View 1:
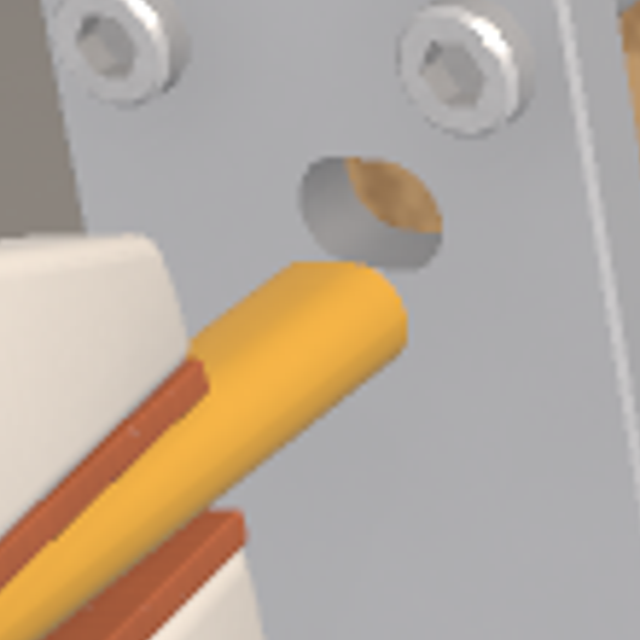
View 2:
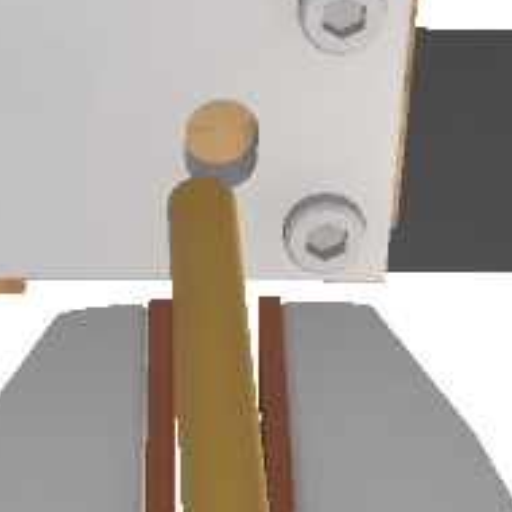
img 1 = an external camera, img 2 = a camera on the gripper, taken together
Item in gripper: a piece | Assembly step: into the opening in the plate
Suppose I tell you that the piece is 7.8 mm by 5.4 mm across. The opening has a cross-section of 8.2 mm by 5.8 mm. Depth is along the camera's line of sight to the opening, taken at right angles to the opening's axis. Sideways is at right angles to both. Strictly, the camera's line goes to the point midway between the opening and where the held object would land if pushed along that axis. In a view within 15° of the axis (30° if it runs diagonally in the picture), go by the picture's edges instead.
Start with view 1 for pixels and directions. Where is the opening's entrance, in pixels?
[370, 213]
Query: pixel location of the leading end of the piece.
[339, 313]
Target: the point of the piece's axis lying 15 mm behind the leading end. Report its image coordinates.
[161, 451]
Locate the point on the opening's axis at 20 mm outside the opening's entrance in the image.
[136, 390]
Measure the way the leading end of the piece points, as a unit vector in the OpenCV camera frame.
[0.46, -0.35, 0.81]
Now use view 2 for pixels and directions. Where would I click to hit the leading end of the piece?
[202, 219]
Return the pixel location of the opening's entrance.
[221, 145]
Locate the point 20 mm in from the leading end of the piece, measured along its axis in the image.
[213, 368]
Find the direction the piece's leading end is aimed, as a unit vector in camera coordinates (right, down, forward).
[-0.04, -0.51, 0.86]
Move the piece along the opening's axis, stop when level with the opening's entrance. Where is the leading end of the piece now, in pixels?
[198, 173]
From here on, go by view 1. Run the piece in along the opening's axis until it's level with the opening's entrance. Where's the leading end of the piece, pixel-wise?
[420, 250]
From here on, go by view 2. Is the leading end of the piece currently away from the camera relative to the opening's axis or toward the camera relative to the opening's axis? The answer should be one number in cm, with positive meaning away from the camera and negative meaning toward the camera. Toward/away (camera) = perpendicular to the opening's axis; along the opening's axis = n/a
+0.24
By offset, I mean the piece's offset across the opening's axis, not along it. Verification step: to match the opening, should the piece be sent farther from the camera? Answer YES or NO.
NO
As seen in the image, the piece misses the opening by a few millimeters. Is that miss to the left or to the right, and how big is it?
To the left, 2.0 mm
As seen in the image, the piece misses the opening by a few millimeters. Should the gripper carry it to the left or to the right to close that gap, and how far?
To the right, 2.0 mm
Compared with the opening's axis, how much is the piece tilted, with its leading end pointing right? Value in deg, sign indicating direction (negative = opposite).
0
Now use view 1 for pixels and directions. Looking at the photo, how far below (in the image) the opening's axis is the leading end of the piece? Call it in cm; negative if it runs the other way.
+0.29
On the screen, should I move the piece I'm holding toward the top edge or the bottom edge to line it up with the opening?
top
